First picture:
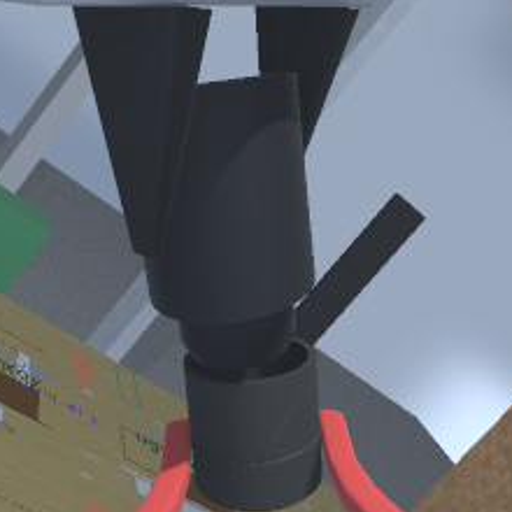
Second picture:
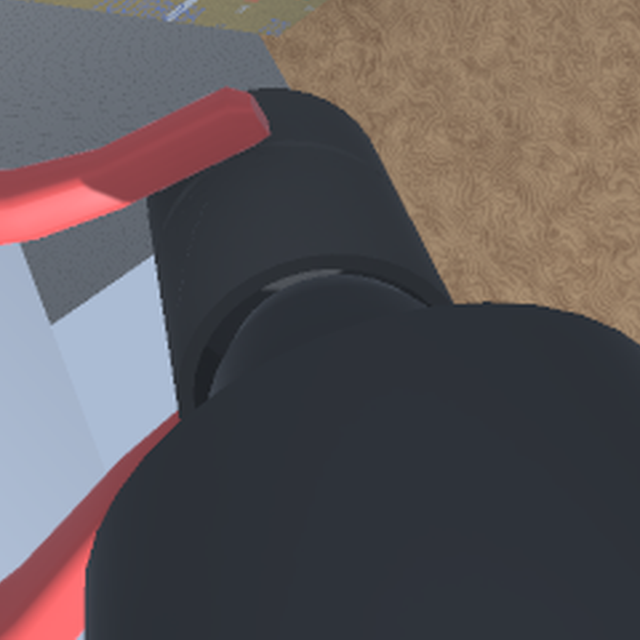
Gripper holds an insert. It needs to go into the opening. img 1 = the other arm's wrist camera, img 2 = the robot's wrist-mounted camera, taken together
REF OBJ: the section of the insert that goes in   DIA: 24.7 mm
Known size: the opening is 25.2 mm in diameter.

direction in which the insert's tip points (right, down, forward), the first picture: [0.13, 0.96, 0.25]
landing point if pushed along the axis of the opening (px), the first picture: [240, 353]
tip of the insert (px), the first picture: [240, 349]
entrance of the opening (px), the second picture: [327, 387]
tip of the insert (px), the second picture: [336, 373]
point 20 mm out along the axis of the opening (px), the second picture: [397, 603]
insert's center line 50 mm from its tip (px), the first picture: [210, 114]
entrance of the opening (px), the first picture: [249, 356]
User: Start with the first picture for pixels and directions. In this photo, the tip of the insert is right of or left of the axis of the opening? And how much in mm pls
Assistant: left, 1.8 mm
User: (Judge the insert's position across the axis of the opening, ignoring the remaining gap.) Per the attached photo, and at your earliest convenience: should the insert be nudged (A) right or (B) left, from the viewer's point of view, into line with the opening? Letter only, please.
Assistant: A
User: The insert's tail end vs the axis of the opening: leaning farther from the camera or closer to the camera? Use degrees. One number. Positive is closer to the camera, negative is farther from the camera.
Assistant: +1
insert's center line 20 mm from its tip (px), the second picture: [398, 583]
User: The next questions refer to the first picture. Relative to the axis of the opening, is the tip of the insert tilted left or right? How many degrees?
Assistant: right, 3°
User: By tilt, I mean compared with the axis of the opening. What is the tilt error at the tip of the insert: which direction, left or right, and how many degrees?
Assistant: Right, 3°
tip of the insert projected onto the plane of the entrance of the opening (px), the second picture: [334, 365]
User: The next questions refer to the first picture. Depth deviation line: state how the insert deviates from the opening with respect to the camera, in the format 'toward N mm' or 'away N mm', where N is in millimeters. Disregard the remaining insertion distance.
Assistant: away 1.7 mm
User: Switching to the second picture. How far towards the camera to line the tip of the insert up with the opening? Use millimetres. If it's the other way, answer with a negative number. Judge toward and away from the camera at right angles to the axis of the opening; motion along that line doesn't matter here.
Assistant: -2.1
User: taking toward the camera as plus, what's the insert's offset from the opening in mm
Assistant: +2.1 mm
